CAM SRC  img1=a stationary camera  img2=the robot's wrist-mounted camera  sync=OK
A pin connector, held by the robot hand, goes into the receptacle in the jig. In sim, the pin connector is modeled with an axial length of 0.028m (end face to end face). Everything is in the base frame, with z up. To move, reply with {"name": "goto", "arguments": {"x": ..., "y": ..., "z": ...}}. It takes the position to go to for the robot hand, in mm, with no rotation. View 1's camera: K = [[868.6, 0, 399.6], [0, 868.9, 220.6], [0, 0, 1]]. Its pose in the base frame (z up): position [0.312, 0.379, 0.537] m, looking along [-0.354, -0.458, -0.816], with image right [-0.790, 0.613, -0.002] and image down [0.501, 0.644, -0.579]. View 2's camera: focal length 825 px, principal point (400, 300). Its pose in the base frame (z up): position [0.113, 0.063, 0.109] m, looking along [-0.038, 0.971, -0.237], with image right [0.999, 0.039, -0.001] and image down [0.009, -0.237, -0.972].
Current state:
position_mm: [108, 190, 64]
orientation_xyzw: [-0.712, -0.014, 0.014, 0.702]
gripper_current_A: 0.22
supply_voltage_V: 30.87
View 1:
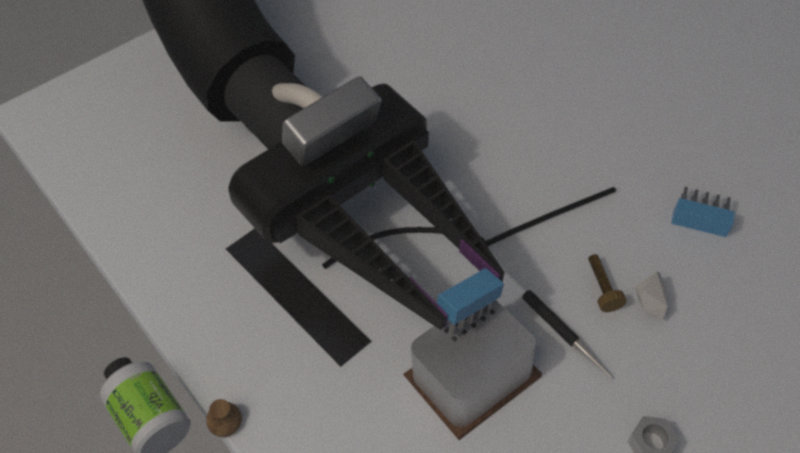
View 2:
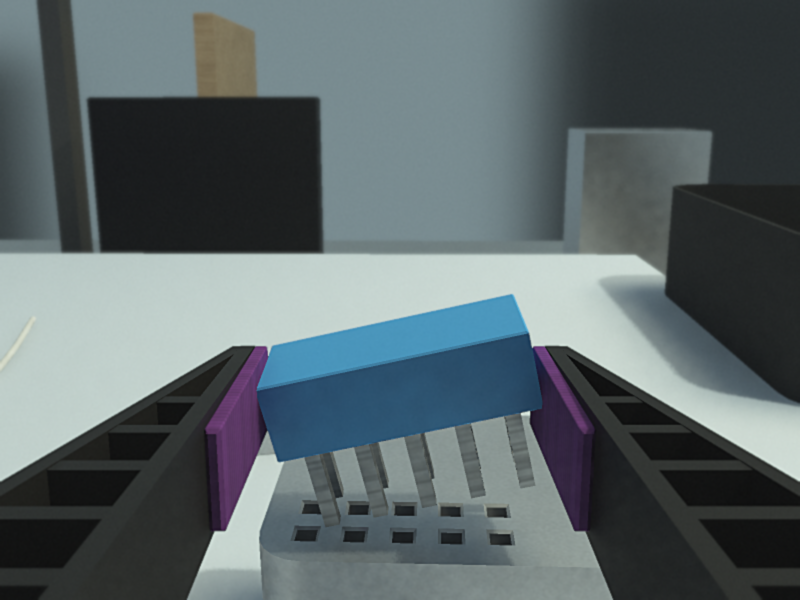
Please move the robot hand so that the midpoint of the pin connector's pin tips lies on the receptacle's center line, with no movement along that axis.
{"name": "goto", "arguments": {"x": 104, "y": 190, "z": 64}}
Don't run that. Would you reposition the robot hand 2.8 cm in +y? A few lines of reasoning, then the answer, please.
Now at [108, 190, 64]
Move by [0, 28, 0]
x: 108 + 0 = 108
y: 190 + 28 = 218
z: 64 + 0 = 64
Final answer: {"name": "goto", "arguments": {"x": 108, "y": 218, "z": 64}}
